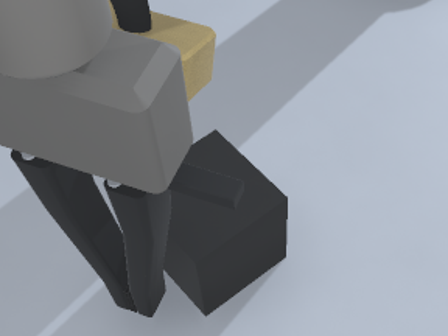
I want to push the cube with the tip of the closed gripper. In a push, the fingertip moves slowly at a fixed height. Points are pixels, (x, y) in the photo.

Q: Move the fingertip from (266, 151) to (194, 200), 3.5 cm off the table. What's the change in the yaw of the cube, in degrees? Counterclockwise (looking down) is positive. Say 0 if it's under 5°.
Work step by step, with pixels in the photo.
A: In the photo, it goes mostly left.
The center of mass is at (210, 224). Projected to the push's height, it's at (209, 216).
The push's line passes above the center of mass.
Pushing left, above the center of mass, turns it counterclockwise.
Answer: 37
